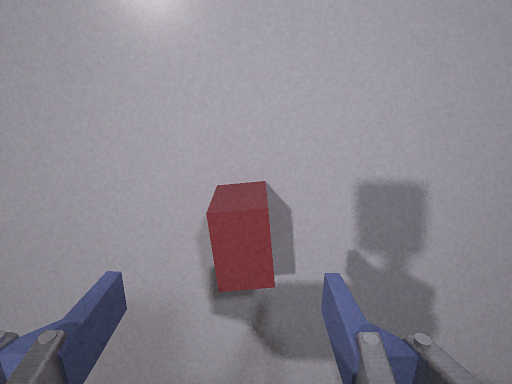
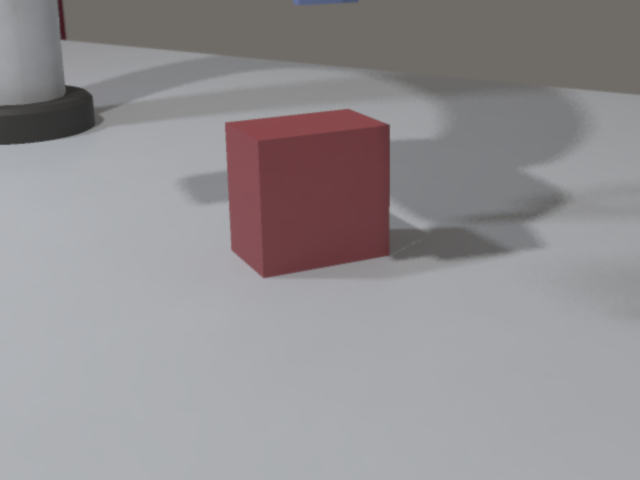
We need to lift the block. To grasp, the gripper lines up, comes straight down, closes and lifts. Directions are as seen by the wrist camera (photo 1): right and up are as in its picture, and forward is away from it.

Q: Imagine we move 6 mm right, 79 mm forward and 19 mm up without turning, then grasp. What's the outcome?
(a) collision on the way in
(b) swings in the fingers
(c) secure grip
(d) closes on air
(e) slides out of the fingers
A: c

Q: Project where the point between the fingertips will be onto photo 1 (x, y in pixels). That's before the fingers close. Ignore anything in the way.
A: (244, 225)

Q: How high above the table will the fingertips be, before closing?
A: 18 mm
